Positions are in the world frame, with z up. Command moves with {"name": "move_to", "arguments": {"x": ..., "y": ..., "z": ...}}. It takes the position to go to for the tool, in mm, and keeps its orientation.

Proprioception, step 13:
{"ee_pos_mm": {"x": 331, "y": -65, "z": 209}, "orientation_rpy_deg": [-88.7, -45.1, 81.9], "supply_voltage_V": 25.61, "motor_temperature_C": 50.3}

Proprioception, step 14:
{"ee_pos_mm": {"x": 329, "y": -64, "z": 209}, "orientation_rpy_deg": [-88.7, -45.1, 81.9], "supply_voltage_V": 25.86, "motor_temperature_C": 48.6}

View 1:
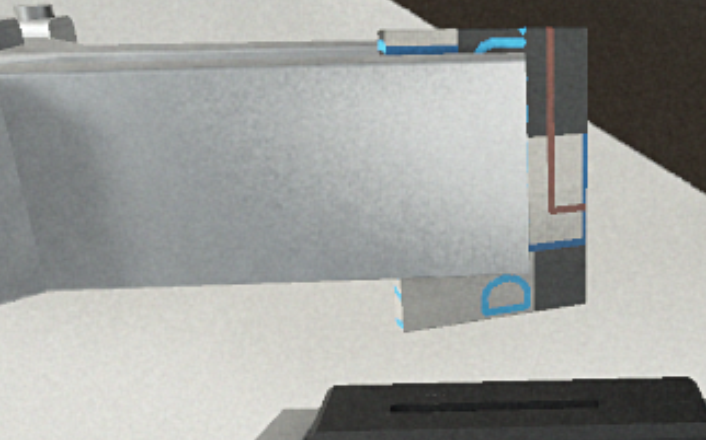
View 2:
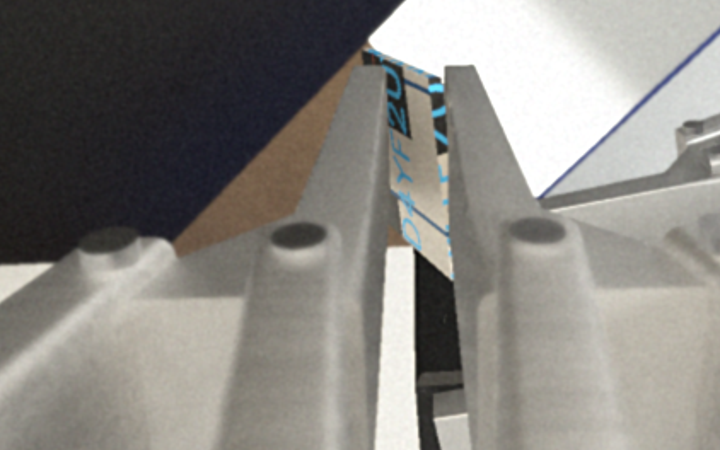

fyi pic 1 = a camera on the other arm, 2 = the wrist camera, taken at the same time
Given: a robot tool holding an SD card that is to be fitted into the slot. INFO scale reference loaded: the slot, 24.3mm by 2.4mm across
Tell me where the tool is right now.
{"x": 329, "y": -64, "z": 209}
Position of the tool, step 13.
{"x": 331, "y": -65, "z": 209}
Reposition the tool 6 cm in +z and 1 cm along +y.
{"name": "move_to", "arguments": {"x": 329, "y": -54, "z": 269}}
